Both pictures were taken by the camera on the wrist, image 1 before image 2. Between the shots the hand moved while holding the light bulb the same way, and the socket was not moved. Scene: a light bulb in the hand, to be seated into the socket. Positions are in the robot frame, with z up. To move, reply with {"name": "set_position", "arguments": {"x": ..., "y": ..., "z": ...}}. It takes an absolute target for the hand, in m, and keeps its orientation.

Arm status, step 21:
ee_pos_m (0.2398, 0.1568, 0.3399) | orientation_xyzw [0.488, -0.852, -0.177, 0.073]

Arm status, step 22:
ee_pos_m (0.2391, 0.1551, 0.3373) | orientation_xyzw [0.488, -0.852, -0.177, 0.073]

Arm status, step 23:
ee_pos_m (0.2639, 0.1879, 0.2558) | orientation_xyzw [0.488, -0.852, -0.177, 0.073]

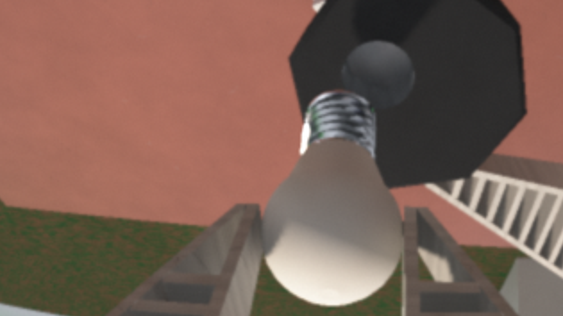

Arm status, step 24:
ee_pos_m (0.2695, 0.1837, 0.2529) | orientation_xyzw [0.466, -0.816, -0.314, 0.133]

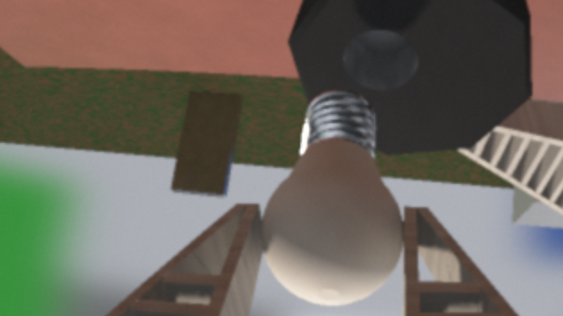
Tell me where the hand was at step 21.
(0.2398, 0.1568, 0.3399)

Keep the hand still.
{"name": "set_position", "arguments": {"x": 0.2695, "y": 0.1837, "z": 0.2529}}
